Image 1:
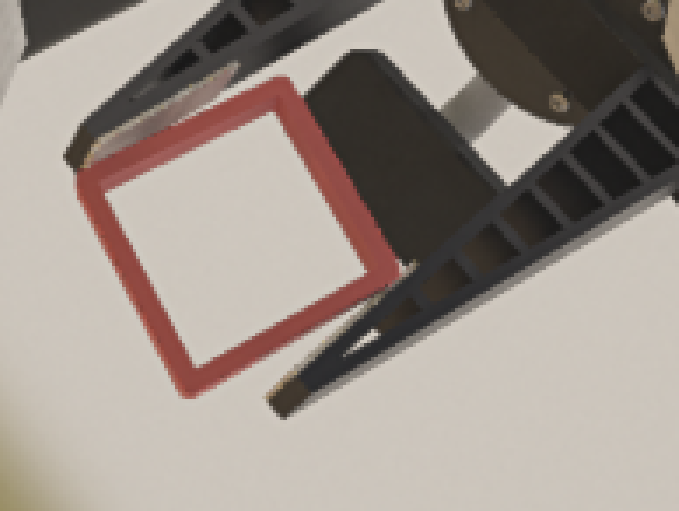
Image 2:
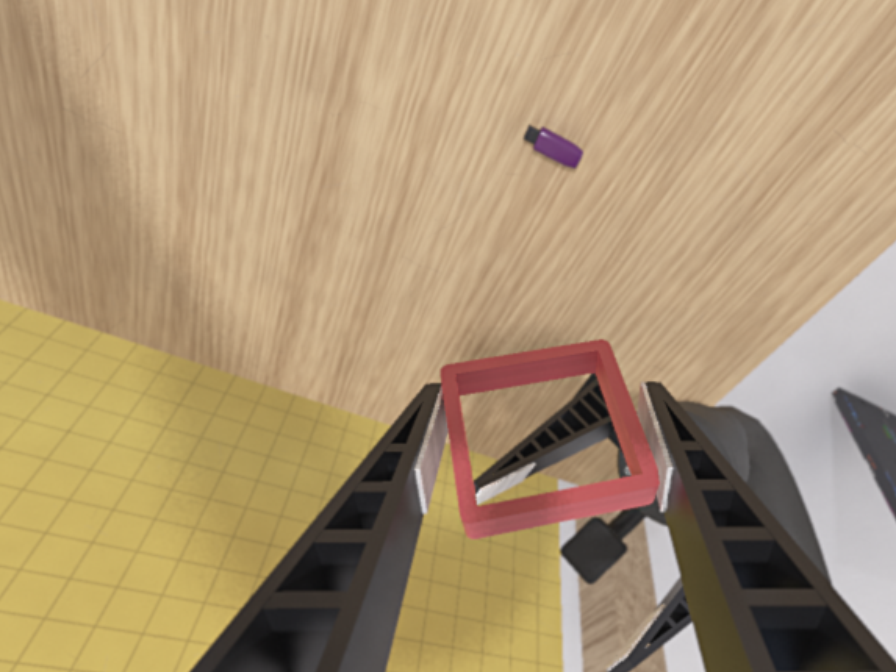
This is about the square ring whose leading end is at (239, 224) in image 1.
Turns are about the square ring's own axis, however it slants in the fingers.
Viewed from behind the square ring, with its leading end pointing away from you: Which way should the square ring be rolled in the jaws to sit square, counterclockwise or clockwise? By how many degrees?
clockwise, 12°

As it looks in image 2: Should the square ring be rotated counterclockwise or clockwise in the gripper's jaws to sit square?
clockwise
